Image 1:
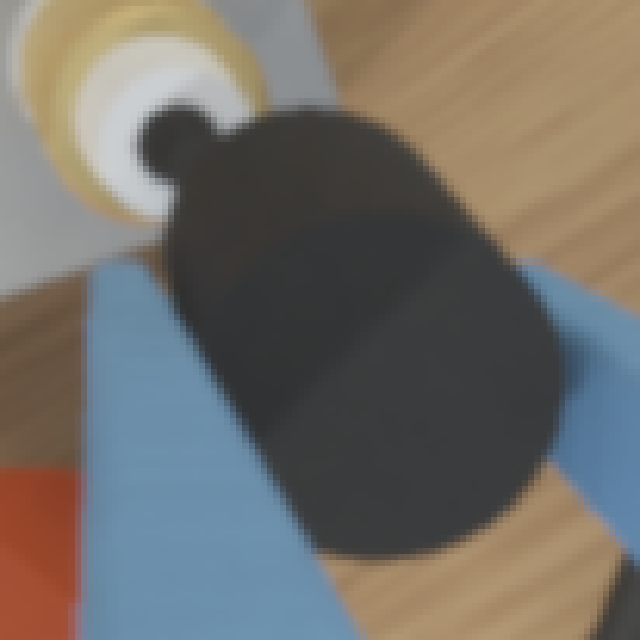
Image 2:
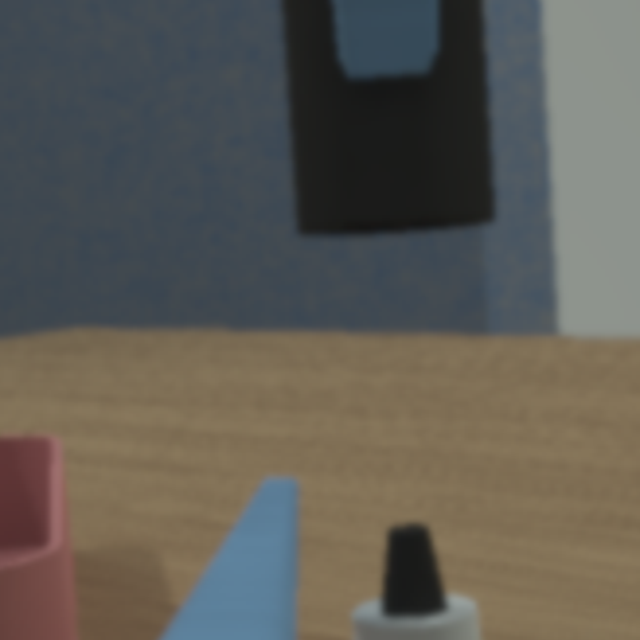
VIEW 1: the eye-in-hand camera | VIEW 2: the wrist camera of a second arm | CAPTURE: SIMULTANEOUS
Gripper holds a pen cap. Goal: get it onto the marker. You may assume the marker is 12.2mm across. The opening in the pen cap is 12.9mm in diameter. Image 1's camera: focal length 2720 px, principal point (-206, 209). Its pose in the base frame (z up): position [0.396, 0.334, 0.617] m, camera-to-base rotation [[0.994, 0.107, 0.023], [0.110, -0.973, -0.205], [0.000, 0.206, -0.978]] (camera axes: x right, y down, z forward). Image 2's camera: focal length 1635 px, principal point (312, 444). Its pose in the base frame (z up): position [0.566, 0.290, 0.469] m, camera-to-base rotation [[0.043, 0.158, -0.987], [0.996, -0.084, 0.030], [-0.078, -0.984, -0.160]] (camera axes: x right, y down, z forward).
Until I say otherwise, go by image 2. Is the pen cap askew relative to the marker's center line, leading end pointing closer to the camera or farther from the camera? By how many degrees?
closer, 5°

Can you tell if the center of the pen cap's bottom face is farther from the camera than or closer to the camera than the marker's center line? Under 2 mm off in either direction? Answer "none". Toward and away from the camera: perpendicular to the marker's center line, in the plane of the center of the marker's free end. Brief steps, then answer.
Image 2: leading end at (396, 228), marker at (408, 528)
Image 1: leading end at (306, 246), marker at (193, 164)
Let g be the gap along the axis, d the offset away from image 2's camera, and s the offset to the right in image 2
s ≈ 0.7 mm
In image 2 it looks 24.8 mm out along the axis: 0.98 g + 0.21 d = 24.8
In image 1 it looks 7.7 mm out along the axis: 0.24 g - 0.73 d - 0.64 s = 7.7
Solving: g = 25.9 mm, d = -2.7 mm
Answer: closer

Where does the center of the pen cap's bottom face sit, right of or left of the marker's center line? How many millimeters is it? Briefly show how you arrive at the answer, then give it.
Leading end at (396, 228), marker at (408, 528)
Gap along the axis ≈ 26.0 mm
Pushed straight on, it lands at (417, 534)
Its miss has a component of 8.6 px right
Scale that way ≈ 11.61 px/mm
Offset = 8.6 / 11.61 = 0.7 mm
Answer: right, 0.7 mm
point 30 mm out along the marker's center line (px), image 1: (270, 265)
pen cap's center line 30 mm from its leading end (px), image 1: (370, 370)
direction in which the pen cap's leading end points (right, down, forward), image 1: [0.09, -0.18, 0.98]
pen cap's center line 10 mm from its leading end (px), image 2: (388, 106)
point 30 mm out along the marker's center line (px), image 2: (384, 180)
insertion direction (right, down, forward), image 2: [0.08, 0.98, 0.16]
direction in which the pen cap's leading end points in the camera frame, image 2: [0.07, 1.00, 0.07]
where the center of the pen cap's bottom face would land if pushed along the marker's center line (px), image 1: (234, 161)
